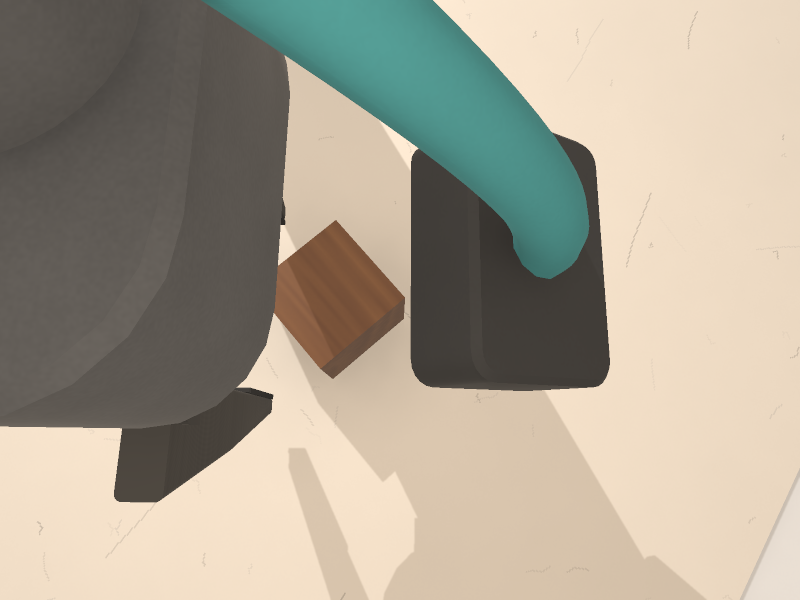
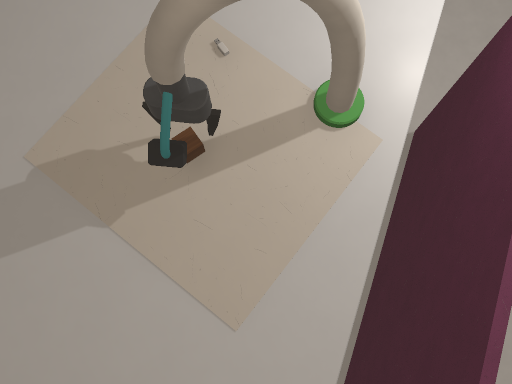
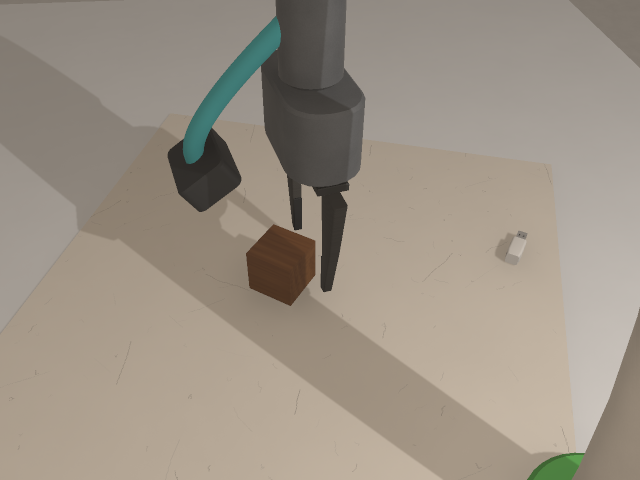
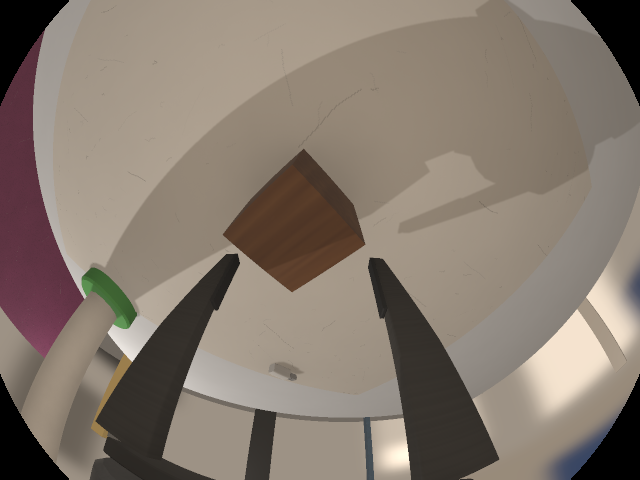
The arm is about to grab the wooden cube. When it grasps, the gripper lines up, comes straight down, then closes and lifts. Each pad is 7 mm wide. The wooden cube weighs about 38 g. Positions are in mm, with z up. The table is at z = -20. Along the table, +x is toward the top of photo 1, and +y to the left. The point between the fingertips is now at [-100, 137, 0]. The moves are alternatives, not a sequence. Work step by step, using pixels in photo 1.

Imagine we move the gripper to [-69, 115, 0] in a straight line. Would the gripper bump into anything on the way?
Path of the gripper's tip: [271, 306] to [326, 234]
Height above the table: 20 mm to 20 mm
After 22 mm, a finger hits the wooden cube at [298, 340].
Answer: Yes

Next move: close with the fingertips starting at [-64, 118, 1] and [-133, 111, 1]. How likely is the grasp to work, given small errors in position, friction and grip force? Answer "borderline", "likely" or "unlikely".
Open fingertips: [320, 221] and [333, 390]
Their height above the table: 21 mm
Way in: clear.
The fingers overlap it by 19 mm from their tips.
Width at the pads: 51 mm
Once gripped, the pads press on it about 15° from head-on.
Weight: about 38 g
Center of mass: [334, 304], 4 mm horizontally from the middle of where it's gripped
The pads can hold that.
Answer: likely

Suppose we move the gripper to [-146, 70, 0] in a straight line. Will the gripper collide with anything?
Path of the gripper's tip: [271, 306] to [439, 424]
Height above the table: 20 mm to 20 mm
After 21 mm, a finger hits the wooden cube at [318, 235].
Answer: Yes

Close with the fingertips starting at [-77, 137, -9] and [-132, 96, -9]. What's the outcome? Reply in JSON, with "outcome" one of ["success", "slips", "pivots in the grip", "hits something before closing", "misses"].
Open fingertips: [275, 257] and [372, 389]
Their height above the table: 11 mm
Way in: clear.
The fingers overlap it by 28 mm from their tips.
Width at the pads: 39 mm
Once gripped, the pads press on it about 5° from head-on.
Weight: about 38 g
Center of mass: [334, 304], 8 mm horizontally from the middle of where it's gripped
The pads can hold that.
Answer: {"outcome": "success"}

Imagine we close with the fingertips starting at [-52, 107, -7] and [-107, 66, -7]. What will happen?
Open fingertips: [349, 201] and [447, 328]
Their height above the table: 13 mm
Way in: clear.
Between the pads: nothing. They close 7 mm to the side of it.
Answer: The fingers miss it, and close on air.

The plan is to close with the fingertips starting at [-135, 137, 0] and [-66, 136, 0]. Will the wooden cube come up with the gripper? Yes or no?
Open fingertips: [264, 394] and [276, 225]
Their height above the table: 20 mm
Way in: clear.
The fingers overlap it by 20 mm from their tips.
They meet a corner or a slope.
That's too steep for friction to hold.
Answer: No

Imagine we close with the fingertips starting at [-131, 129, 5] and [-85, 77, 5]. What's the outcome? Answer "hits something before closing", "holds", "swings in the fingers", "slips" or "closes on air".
Open fingertips: [284, 384] and [420, 267]
Their height above the table: 25 mm
Way in: clear.
The fingers overlap it by 14 mm from their tips.
Width at the pads: 39 mm
Once gripped, the pads press on it head-on.
Weight: about 38 g
Center of mass: [334, 304], 13 mm horizontally from the middle of where it's gripped
The pads can hold that.
Answer: holds

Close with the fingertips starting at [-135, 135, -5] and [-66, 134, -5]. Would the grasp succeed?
Open fingertips: [272, 395] and [283, 229]
Their height above the table: 15 mm
Way in: clear.
The fingers overlap it by 25 mm from their tips.
They meet a corner or a slope.
That's too steep for friction to hold.
Answer: No.
